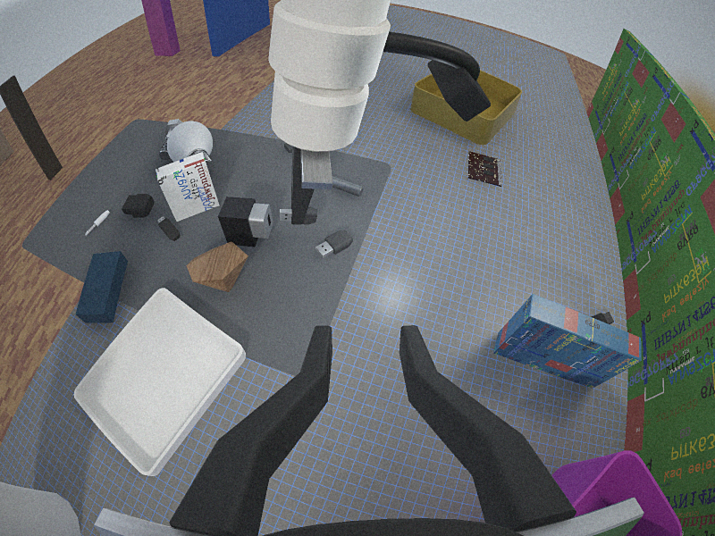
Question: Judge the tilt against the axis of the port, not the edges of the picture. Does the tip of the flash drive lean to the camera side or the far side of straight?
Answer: It leans to the camera side, by 16°.

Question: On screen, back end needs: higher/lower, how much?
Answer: Lower, 4°

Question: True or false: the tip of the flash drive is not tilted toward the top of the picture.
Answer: True

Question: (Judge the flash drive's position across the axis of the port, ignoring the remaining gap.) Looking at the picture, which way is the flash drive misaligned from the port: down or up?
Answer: Up
